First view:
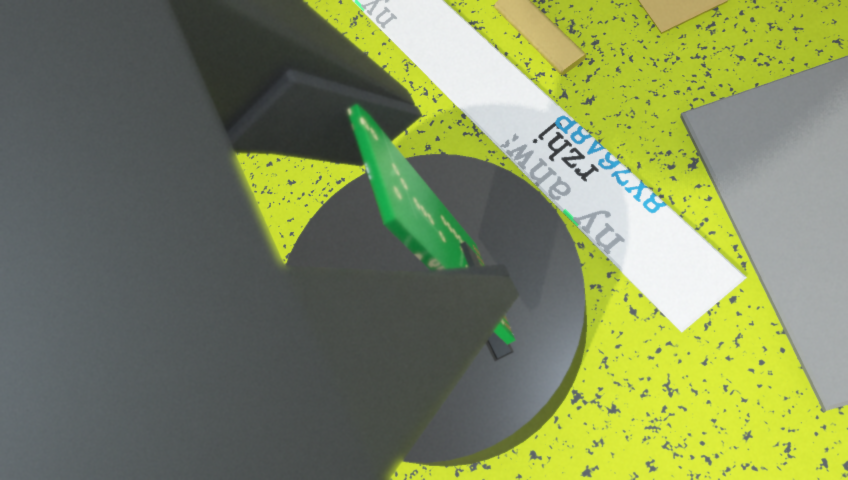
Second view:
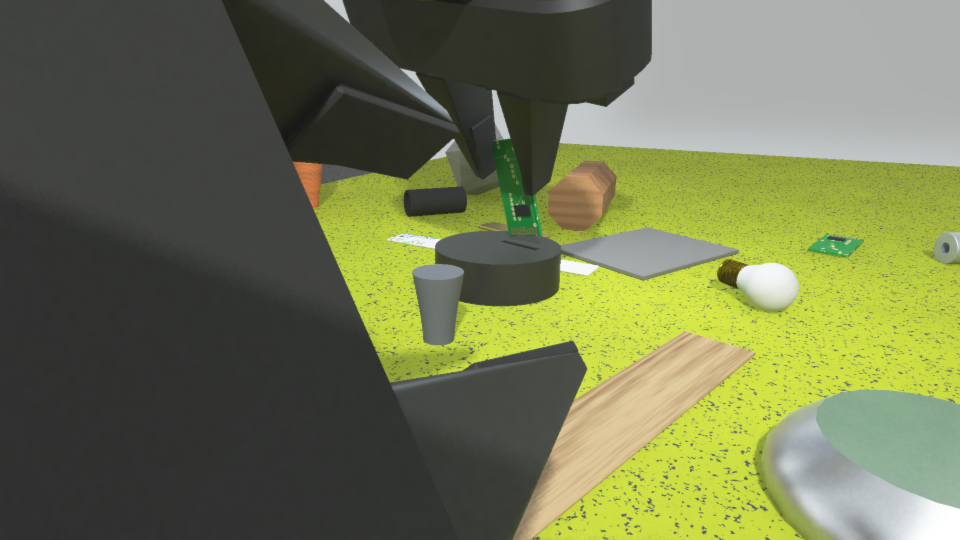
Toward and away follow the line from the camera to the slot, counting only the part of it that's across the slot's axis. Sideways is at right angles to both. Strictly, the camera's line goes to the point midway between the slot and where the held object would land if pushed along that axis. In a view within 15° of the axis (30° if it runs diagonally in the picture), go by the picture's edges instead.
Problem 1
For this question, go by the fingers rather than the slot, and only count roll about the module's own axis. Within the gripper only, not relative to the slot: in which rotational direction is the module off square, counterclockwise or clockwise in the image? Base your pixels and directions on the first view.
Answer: Clockwise

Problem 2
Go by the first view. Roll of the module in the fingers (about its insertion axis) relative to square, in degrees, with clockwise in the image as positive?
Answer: 3°

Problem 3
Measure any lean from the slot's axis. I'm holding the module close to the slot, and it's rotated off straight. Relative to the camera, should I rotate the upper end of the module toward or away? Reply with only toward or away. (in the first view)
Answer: toward

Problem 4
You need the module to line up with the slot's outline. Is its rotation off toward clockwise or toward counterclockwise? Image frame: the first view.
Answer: It's off toward clockwise.

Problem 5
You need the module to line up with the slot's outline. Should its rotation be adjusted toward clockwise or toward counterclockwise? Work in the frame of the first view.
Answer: It should be adjusted toward counterclockwise.

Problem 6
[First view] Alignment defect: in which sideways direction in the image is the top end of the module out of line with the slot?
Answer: Left

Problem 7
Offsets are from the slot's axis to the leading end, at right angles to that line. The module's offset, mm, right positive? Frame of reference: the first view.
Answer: 3 mm

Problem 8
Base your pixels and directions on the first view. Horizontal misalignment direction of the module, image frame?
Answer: right

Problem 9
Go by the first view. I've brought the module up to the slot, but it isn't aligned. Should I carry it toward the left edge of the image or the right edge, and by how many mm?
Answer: The left edge, 3 mm
